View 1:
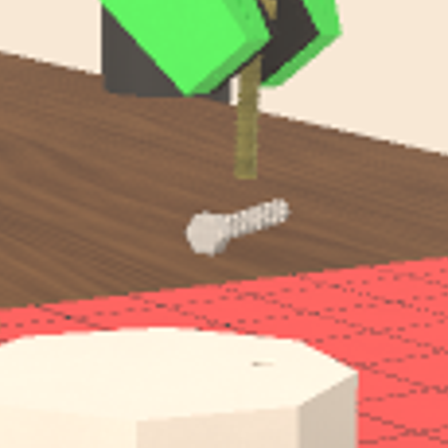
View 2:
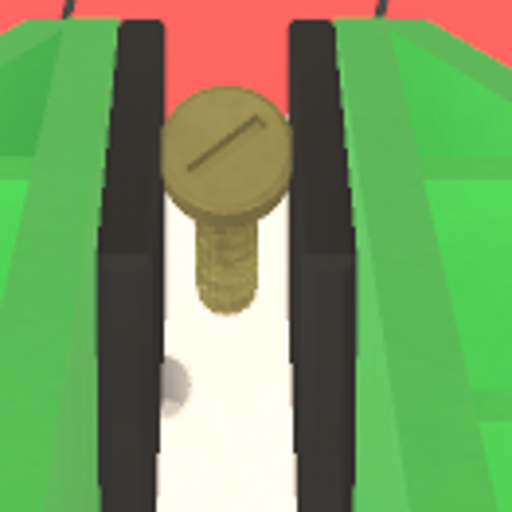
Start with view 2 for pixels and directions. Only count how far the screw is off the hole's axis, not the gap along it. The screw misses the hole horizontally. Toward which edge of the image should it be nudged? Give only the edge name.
left

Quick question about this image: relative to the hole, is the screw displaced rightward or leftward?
It's displaced rightward.

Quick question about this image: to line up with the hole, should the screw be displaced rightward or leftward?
It should be displaced leftward.

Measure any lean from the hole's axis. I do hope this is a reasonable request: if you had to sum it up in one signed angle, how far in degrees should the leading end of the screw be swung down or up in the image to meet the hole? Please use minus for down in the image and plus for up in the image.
+3°

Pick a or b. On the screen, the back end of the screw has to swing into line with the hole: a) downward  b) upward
a

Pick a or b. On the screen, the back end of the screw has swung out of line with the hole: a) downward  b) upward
b
